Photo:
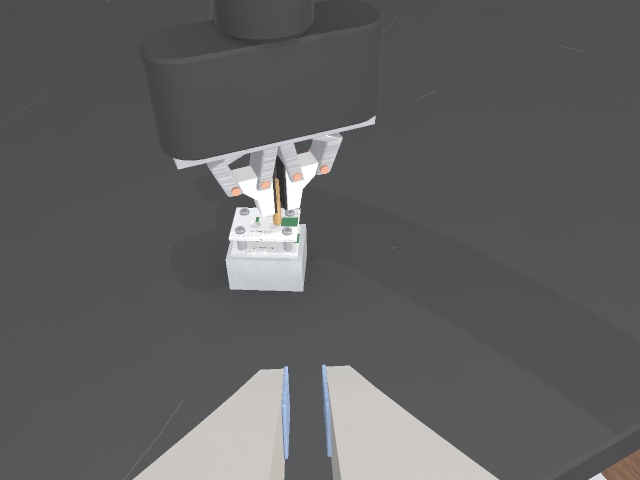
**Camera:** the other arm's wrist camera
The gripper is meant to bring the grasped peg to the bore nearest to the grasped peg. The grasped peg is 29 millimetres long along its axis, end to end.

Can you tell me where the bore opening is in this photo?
(273, 225)

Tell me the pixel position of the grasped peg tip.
(277, 224)

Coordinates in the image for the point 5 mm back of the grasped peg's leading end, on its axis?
(277, 217)

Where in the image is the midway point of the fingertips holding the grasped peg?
(277, 206)

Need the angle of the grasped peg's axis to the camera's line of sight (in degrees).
51

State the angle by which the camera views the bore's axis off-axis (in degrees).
51

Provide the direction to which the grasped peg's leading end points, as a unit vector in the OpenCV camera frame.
[0.02, 0.76, 0.65]

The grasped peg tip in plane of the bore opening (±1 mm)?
Yes

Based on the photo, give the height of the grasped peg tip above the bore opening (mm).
0

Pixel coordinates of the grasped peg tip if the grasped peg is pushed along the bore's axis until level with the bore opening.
(277, 224)

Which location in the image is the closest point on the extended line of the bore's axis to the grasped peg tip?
(273, 224)

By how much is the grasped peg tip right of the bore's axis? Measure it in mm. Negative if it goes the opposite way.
2

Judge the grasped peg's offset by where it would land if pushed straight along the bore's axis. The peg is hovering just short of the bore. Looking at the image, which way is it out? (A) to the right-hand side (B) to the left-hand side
A

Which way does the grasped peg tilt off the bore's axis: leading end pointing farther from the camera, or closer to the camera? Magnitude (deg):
Can't tell exactly from this view: probably between 13° closer and 15° farther. I'd look again from closer, or from another side.

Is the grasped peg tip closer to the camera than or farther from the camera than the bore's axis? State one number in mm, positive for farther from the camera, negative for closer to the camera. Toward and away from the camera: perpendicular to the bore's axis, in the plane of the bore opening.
0

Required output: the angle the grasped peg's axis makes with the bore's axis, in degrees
0
